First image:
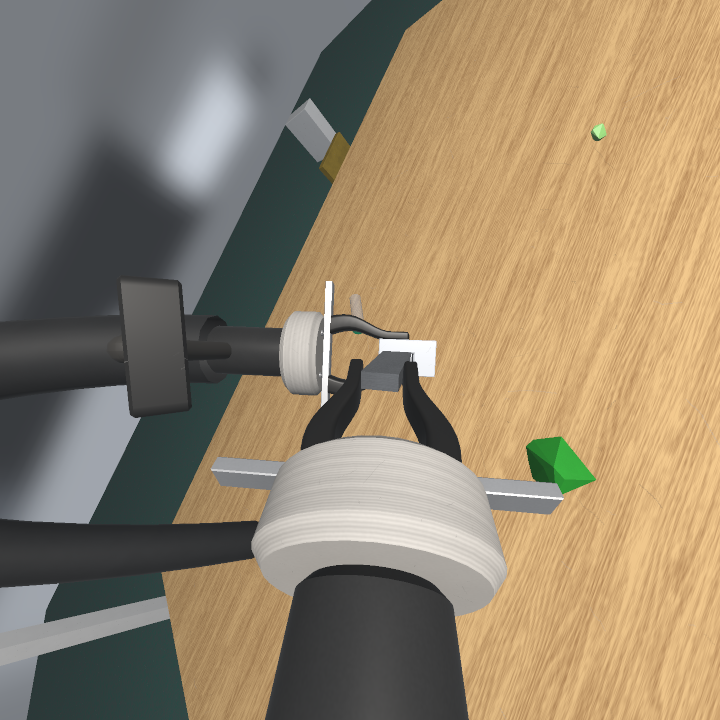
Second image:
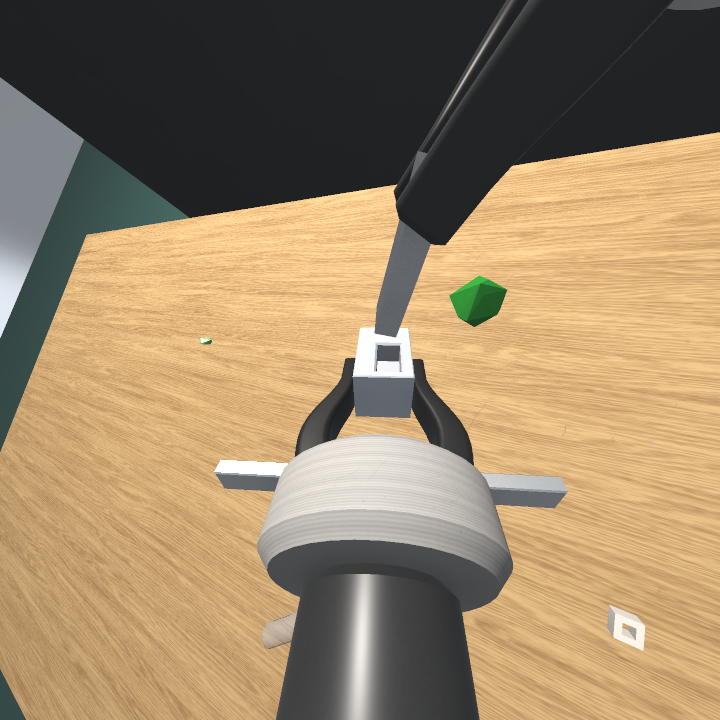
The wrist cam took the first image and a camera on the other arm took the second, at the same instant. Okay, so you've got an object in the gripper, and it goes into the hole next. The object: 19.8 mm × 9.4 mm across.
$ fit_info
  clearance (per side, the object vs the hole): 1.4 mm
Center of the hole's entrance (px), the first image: (398, 360)
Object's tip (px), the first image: (396, 358)
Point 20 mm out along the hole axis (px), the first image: (400, 360)
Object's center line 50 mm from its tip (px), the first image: (382, 377)
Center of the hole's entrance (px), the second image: (388, 356)
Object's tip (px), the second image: (385, 320)
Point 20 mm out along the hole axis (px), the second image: (390, 321)
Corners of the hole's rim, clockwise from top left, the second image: (377, 343), (400, 343), (401, 370), (376, 370)
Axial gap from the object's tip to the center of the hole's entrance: 22 mm
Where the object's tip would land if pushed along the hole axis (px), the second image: (385, 359)
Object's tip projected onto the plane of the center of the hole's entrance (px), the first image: (395, 358)
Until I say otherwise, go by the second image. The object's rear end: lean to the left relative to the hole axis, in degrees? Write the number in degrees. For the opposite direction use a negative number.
-13
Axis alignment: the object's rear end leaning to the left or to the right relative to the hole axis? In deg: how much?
Right, 13°
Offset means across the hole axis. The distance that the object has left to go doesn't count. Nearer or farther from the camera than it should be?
nearer
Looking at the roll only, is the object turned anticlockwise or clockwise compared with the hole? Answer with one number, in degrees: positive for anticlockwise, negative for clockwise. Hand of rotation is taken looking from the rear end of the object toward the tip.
0
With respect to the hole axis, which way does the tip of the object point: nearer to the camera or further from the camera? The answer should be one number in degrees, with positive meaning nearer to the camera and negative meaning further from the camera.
-11
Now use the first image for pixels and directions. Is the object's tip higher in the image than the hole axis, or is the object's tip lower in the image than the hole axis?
Higher
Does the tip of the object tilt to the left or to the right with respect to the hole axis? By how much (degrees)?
Right, 11°
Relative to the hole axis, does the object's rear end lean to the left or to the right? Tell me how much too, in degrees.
Left, 11°
